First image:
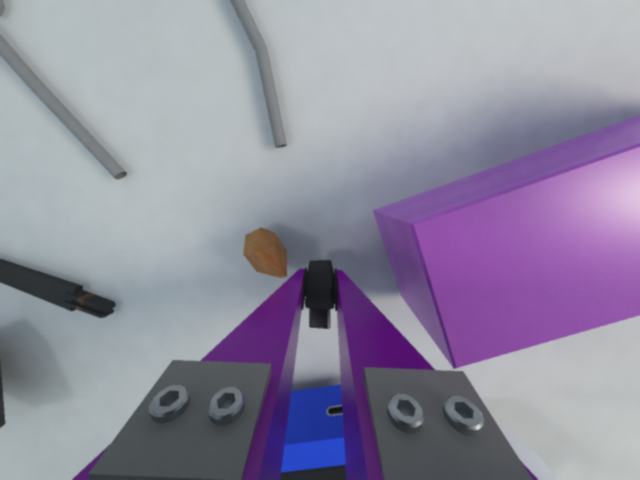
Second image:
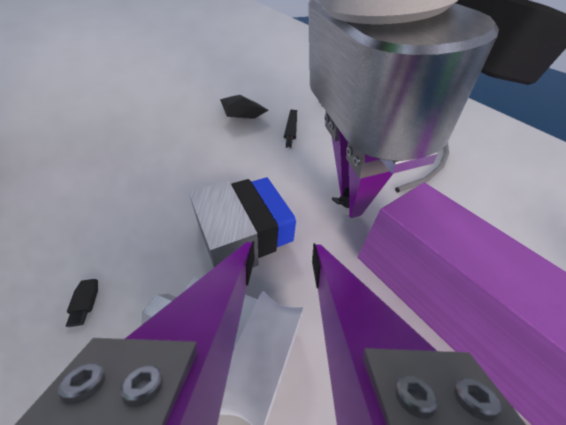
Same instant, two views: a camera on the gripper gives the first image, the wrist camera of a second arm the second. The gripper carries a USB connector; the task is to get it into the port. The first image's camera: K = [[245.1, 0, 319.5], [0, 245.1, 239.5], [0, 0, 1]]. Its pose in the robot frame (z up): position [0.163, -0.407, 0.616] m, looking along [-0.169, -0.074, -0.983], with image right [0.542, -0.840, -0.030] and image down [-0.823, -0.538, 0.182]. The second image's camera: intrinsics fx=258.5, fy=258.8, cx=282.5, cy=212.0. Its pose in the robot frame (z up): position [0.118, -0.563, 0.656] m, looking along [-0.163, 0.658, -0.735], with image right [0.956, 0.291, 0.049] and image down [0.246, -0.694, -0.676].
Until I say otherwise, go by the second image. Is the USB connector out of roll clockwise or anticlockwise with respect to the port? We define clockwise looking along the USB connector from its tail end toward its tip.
clockwise

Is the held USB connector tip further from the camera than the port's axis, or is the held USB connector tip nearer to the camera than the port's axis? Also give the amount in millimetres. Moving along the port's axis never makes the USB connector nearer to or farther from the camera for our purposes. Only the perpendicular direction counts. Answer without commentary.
0.4 mm nearer

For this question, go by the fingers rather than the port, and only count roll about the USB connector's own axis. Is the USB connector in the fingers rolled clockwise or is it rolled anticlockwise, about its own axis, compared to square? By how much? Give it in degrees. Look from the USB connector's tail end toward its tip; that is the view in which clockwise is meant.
19.8° clockwise

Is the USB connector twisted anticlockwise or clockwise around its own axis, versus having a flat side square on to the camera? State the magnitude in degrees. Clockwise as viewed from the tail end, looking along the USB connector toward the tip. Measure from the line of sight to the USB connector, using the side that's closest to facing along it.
Can't tell exactly from this view: somewhere between 4.0° anticlockwise and 43.0° anticlockwise. A closer look or another angle would help.

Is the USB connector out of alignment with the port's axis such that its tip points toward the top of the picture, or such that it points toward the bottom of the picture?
up

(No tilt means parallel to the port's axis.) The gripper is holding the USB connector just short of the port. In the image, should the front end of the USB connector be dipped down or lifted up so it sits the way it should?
down

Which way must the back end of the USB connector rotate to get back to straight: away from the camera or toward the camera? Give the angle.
Toward the camera, 11.4°

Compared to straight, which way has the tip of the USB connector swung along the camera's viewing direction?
Toward the camera

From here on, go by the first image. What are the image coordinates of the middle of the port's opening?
(338, 410)

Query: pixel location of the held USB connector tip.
(319, 327)

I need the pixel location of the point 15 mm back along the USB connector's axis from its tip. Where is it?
(320, 286)

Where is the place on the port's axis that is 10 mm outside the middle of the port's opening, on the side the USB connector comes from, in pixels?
(334, 388)

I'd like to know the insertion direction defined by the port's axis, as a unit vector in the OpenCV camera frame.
[0.19, 0.97, 0.17]

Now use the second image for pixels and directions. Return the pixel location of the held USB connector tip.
(334, 200)

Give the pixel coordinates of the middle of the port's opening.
(287, 219)

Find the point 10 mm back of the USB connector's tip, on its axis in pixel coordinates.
(346, 202)

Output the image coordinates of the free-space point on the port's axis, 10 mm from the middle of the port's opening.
(300, 214)

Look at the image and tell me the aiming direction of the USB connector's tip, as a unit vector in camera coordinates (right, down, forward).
[-0.88, -0.09, -0.47]

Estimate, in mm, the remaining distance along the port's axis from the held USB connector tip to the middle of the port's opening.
37.1 mm

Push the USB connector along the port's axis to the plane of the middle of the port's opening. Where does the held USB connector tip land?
(286, 217)

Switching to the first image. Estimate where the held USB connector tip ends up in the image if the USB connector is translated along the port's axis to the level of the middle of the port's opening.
(337, 412)
